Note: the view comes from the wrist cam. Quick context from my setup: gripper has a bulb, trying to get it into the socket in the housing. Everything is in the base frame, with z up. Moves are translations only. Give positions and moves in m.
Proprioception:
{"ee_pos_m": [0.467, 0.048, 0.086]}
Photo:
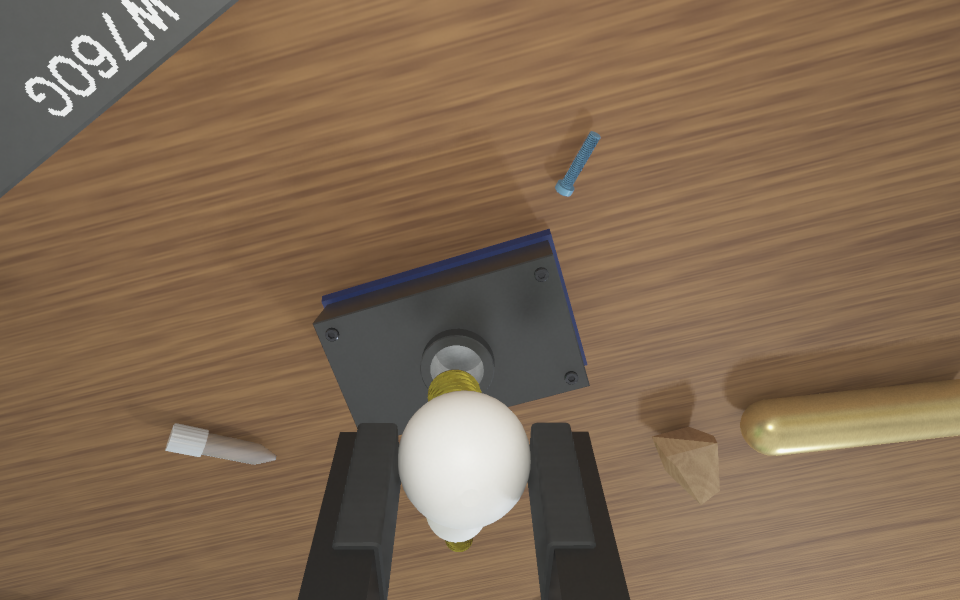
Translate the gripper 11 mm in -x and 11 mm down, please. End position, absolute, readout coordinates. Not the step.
[0.456, 0.048, 0.075]
